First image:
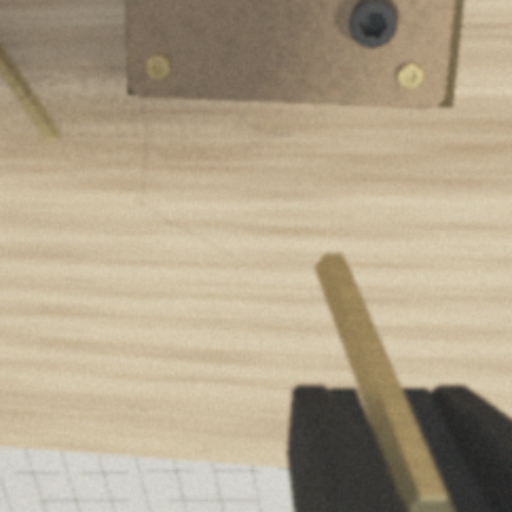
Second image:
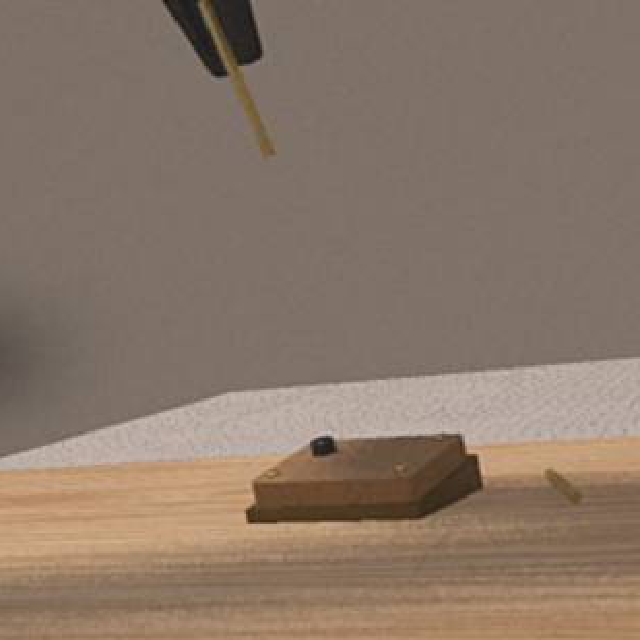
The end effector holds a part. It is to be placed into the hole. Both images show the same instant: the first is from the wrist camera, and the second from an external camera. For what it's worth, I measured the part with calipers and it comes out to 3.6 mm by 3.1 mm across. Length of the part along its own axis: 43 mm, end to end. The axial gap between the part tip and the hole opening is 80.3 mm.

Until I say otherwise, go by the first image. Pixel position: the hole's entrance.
[373, 25]

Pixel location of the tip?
[331, 266]

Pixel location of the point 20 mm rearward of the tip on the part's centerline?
[369, 360]

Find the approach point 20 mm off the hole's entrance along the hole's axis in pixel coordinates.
[366, 58]

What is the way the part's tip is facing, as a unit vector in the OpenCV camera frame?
[0.02, -0.45, 0.89]

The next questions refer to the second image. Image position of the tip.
[270, 156]

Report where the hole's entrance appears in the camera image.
[321, 439]

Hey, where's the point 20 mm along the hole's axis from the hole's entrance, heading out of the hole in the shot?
[306, 372]

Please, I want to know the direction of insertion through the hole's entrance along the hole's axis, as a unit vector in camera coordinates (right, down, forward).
[0.15, 0.94, 0.32]

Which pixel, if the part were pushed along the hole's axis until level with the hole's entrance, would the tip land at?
[330, 433]

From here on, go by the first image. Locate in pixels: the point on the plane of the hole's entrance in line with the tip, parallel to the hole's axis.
[371, 61]

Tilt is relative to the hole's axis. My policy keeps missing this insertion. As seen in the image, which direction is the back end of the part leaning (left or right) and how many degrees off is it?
Right, 13 degrees

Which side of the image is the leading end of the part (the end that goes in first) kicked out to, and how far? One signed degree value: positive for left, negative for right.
13°

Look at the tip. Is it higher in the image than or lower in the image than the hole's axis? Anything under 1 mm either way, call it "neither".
lower

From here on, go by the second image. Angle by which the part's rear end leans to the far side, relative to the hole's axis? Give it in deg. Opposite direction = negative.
+7
